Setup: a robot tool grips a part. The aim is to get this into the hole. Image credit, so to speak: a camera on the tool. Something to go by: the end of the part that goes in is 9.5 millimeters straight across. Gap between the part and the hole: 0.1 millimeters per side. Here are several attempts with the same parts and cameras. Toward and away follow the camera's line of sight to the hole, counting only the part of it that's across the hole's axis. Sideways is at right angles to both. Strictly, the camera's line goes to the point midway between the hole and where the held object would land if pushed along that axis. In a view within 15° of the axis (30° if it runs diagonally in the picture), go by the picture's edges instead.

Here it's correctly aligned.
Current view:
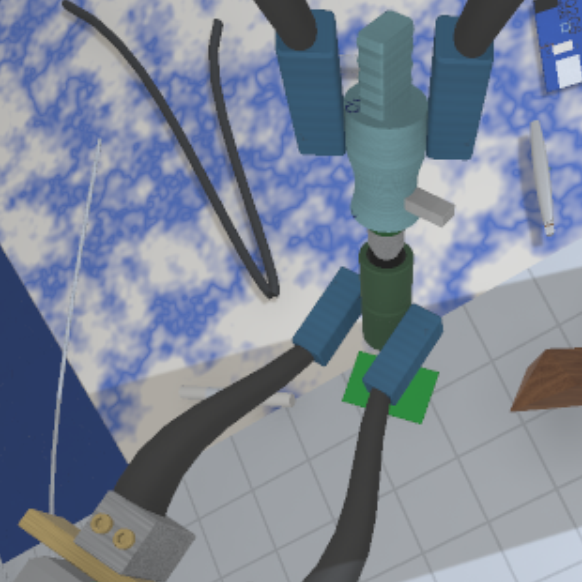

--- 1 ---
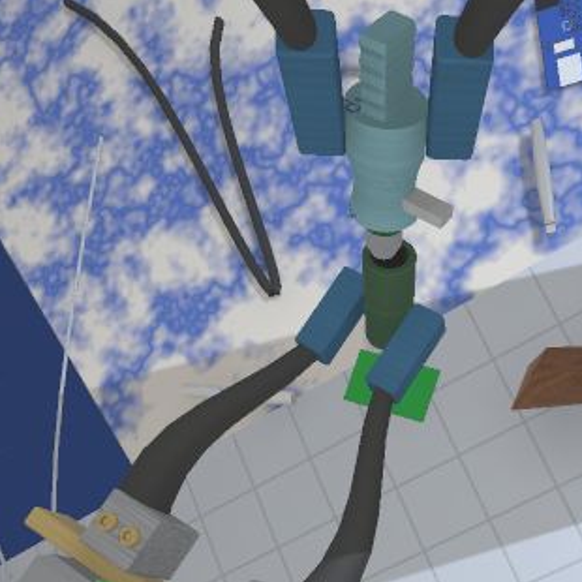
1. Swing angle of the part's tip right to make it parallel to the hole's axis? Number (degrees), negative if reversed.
+1
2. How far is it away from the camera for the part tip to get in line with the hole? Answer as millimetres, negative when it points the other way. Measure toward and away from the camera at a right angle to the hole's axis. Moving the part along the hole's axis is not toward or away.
+0.8
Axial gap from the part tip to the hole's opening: 1.7 mm

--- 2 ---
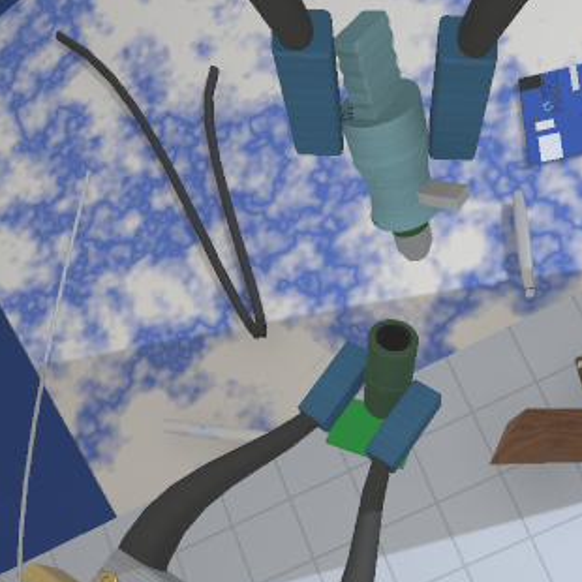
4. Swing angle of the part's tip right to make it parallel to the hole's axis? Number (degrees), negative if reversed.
-20
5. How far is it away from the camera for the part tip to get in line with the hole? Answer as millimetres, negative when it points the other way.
-9.9
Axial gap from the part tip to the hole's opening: 20.6 mm

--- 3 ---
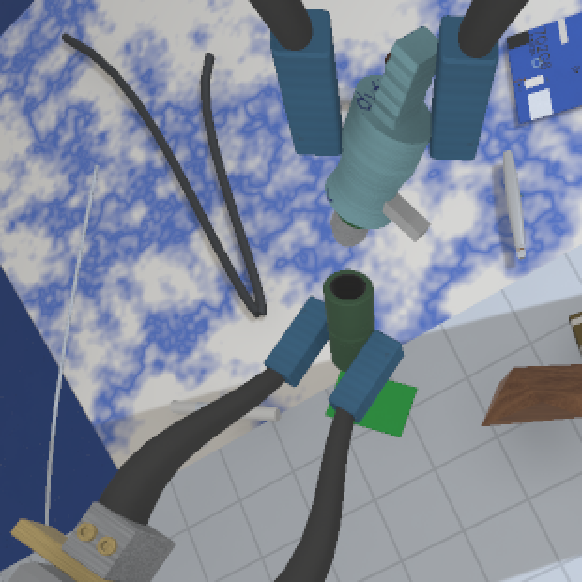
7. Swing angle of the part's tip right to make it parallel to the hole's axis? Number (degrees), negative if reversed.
+20
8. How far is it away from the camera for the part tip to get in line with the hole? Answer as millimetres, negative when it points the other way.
+2.1
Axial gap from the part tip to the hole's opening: 17.8 mm

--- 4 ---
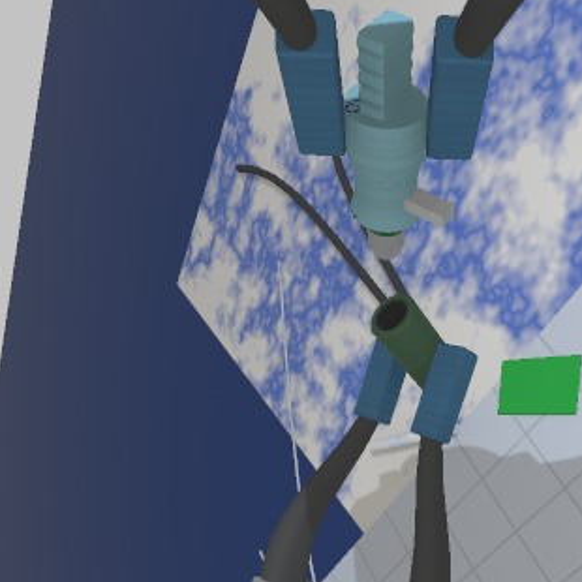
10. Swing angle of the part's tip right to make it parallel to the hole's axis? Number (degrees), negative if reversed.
+28
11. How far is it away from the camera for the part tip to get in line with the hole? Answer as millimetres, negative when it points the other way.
-4.8
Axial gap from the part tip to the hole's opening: 12.7 mm

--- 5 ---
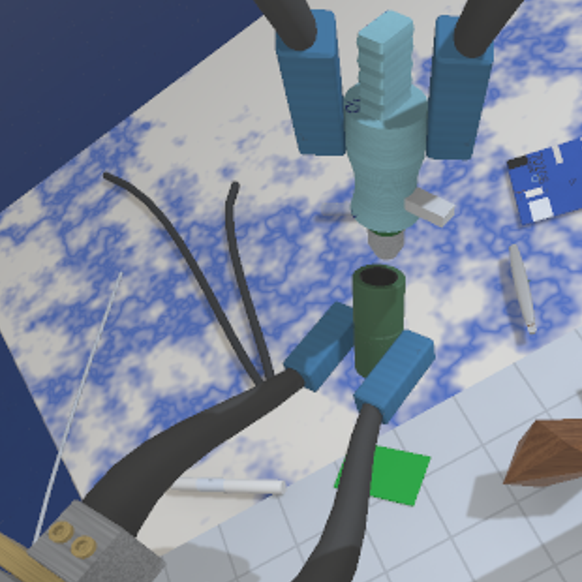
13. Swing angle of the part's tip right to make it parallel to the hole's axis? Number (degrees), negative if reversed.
-1
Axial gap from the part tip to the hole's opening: 6.9 mm

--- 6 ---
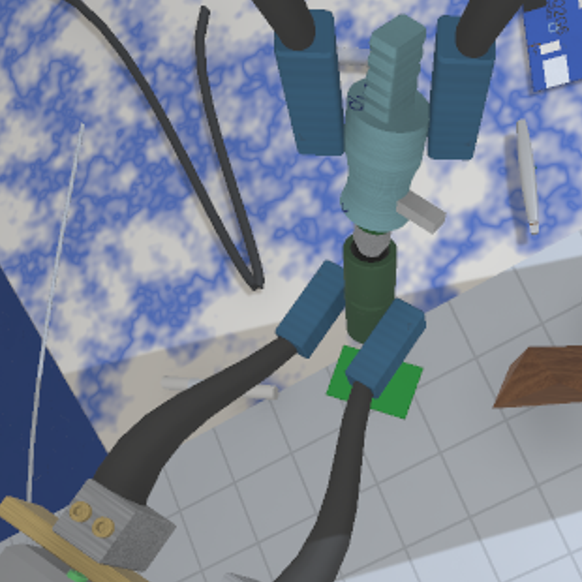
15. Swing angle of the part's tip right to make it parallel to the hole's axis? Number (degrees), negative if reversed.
+6
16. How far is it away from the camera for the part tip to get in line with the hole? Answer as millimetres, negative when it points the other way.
+1.7
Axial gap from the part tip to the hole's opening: 1.5 mm

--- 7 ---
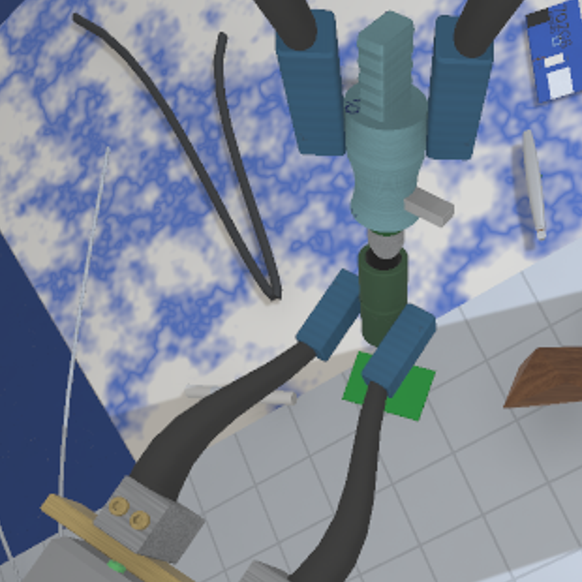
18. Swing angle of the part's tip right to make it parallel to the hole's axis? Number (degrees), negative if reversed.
0
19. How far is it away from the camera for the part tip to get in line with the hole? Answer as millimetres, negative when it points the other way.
+9.4
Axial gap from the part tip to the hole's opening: 10.0 mm
